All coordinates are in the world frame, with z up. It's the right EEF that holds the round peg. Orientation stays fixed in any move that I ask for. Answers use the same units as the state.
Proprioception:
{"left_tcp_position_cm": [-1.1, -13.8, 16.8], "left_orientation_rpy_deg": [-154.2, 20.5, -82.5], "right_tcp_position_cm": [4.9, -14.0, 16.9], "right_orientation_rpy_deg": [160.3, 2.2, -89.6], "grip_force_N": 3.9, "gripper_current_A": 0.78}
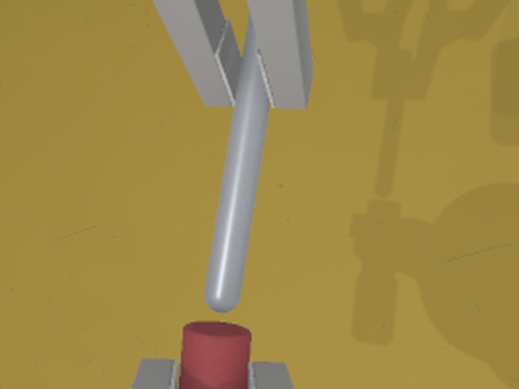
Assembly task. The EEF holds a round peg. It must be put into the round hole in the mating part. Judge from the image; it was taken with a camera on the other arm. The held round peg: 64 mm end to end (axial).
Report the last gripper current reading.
0.78 A

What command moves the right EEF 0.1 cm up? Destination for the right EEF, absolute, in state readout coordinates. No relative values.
[4.9, -14.0, 17.0]
